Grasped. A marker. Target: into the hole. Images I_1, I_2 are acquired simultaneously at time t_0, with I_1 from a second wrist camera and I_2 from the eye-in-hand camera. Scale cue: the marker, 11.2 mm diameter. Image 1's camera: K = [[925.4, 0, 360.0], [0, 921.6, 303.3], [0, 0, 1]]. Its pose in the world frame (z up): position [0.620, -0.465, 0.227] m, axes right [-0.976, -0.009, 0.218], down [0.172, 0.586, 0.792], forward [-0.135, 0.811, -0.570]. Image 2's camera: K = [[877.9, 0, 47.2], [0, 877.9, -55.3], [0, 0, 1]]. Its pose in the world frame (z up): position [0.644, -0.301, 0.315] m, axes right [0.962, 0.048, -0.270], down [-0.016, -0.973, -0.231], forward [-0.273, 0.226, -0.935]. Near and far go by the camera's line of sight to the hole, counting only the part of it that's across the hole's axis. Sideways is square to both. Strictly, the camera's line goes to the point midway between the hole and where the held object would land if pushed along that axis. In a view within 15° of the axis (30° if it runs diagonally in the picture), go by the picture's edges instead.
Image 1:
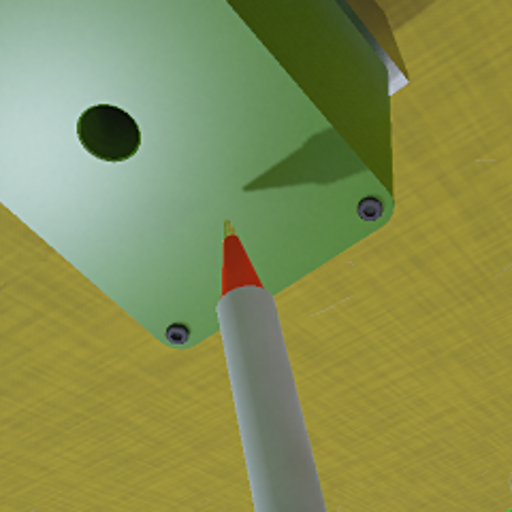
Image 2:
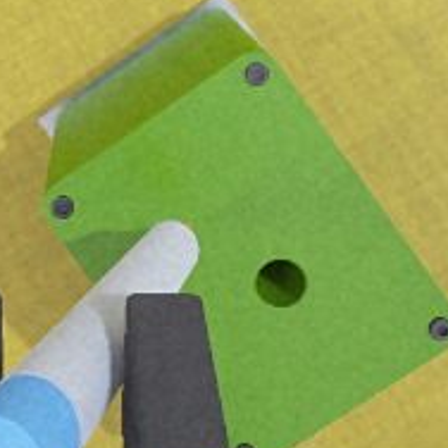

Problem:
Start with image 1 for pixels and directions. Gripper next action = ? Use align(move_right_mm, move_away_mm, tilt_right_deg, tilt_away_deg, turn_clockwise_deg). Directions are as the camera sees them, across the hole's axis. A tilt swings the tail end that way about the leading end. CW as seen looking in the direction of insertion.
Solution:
align(-28.4, -5.4, -18, -4, 0)
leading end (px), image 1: (227, 221)
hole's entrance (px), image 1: (108, 133)
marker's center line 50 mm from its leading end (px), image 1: (268, 410)
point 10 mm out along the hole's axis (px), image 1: (97, 156)
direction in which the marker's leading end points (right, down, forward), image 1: [-0.24, -0.72, 0.65]
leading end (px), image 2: (188, 226)
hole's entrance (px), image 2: (281, 284)
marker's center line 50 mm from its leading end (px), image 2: (149, 276)
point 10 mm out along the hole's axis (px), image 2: (290, 304)
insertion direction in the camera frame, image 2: [0.05, -0.08, 1.00]
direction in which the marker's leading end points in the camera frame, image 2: [0.29, 0.12, 0.95]
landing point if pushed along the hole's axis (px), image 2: (185, 214)
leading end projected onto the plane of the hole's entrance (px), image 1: (231, 203)
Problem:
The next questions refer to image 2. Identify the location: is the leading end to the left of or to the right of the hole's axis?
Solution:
left
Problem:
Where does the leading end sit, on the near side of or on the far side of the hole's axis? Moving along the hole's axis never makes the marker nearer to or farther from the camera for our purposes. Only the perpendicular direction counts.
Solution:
near side
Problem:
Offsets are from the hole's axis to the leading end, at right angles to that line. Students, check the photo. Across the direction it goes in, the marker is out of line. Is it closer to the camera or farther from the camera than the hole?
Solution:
Closer
